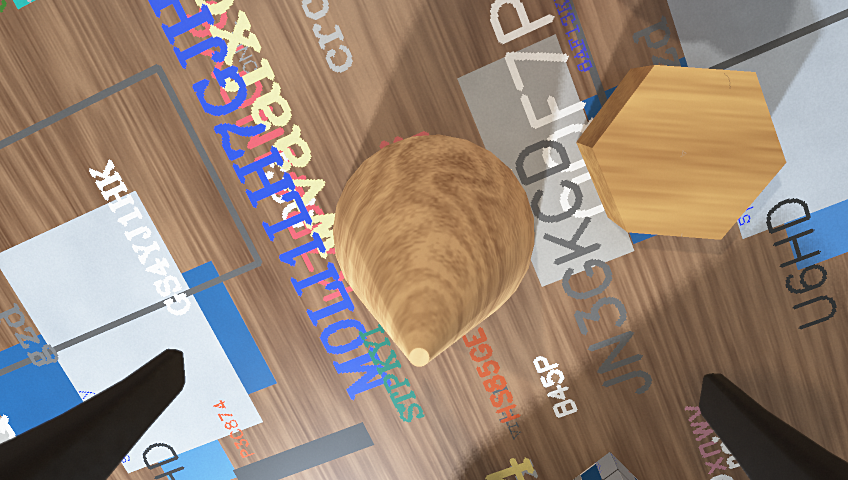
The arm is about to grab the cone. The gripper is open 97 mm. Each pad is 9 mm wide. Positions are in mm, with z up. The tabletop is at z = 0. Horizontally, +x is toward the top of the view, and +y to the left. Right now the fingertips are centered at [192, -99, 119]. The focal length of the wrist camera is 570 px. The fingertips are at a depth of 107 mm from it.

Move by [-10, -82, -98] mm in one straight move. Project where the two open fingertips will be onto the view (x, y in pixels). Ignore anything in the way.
[539, 272] and [818, 282]

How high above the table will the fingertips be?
22 mm

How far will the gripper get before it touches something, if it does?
About 52 mm

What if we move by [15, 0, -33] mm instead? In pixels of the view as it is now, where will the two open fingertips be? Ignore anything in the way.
[240, 247] and [647, 262]

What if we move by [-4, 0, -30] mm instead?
[241, 326] and [644, 344]

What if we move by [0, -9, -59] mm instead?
[305, 275] and [644, 288]

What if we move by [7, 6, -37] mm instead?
[224, 273] and [614, 289]

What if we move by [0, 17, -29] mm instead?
[169, 311] and [576, 329]
